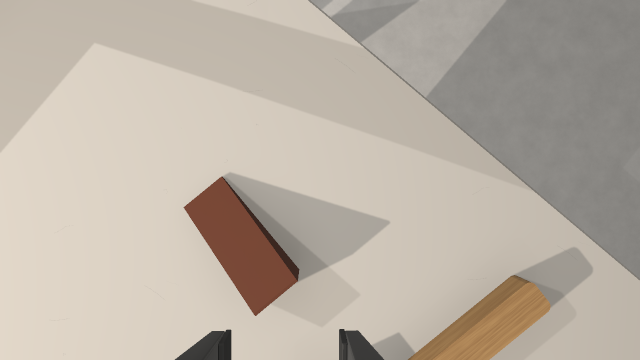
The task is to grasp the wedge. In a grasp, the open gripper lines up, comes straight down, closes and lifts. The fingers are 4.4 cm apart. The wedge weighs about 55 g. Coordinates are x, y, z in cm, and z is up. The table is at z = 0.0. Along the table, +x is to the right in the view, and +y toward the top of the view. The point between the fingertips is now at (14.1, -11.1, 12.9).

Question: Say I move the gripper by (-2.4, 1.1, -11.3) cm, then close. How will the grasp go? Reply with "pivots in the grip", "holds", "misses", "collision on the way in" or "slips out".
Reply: collision on the way in
